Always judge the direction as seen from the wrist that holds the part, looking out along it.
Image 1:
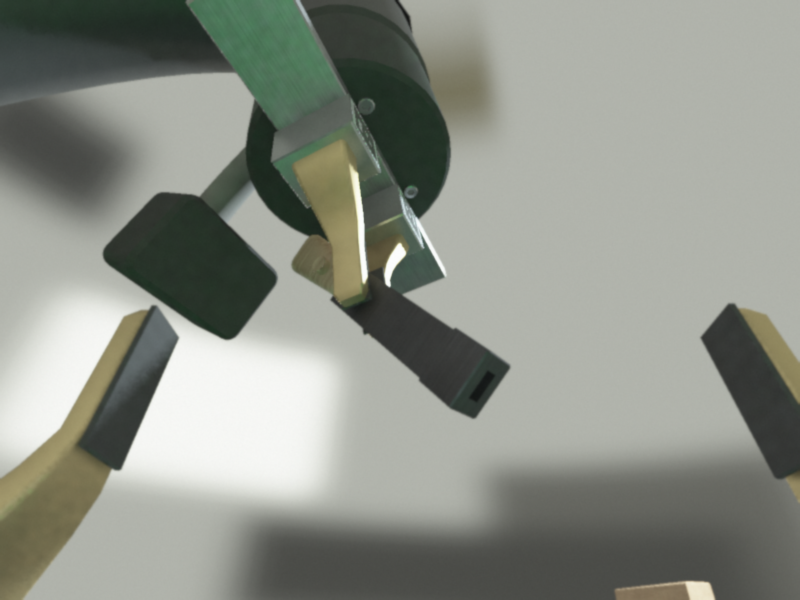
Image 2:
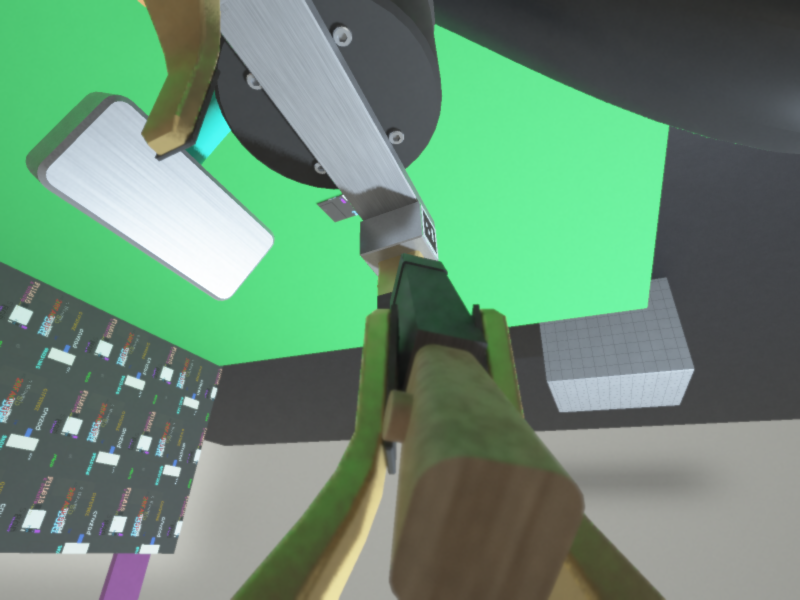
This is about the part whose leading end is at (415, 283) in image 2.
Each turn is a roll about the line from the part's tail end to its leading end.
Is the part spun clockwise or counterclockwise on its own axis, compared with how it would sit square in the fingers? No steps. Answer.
Clockwise
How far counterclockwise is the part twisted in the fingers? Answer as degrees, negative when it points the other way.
-14
